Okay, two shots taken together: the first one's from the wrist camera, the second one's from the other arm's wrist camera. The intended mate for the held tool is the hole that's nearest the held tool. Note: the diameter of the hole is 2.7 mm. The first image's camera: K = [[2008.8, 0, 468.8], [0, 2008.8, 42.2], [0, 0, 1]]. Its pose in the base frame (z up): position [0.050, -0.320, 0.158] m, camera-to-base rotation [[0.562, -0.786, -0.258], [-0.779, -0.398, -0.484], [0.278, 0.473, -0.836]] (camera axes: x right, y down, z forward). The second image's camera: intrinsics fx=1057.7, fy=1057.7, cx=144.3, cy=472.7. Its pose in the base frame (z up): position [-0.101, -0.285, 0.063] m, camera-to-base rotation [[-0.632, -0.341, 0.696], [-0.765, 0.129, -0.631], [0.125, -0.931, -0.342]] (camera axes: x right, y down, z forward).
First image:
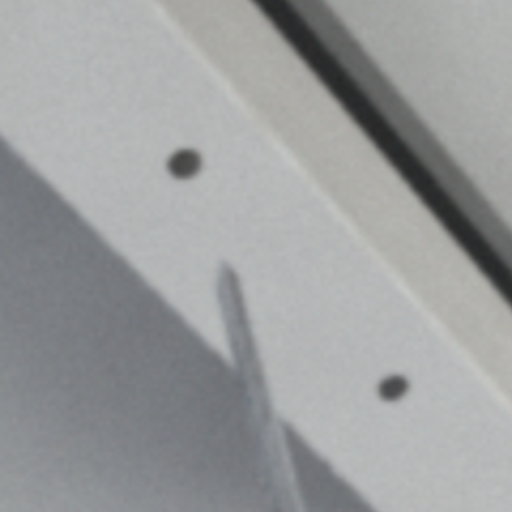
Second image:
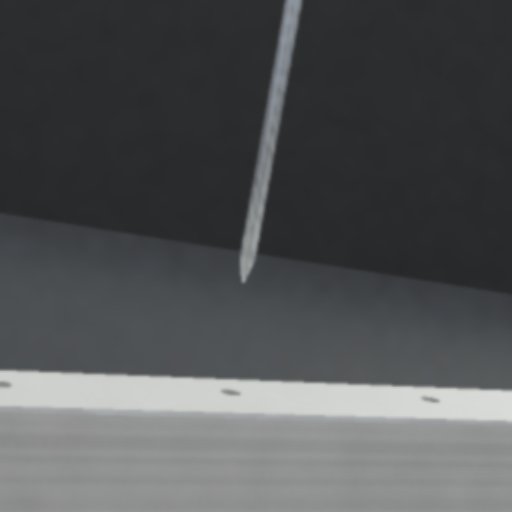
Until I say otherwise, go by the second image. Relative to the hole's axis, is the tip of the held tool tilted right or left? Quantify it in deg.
left, 1 deg
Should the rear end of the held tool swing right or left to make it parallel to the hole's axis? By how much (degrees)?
left, 1 deg
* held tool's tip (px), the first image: (222, 260)
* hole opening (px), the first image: (184, 164)
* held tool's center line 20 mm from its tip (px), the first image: (270, 448)
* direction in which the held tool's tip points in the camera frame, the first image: [-0.25, -0.50, 0.83]
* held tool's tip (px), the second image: (243, 282)
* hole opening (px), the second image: (230, 392)
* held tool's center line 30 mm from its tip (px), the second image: (289, 25)
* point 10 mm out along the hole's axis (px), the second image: (242, 316)
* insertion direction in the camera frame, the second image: [-0.13, 0.93, 0.34]
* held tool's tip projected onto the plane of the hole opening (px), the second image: (226, 390)
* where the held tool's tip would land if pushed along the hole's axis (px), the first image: (190, 155)
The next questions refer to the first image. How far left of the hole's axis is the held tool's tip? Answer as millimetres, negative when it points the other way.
-0.6
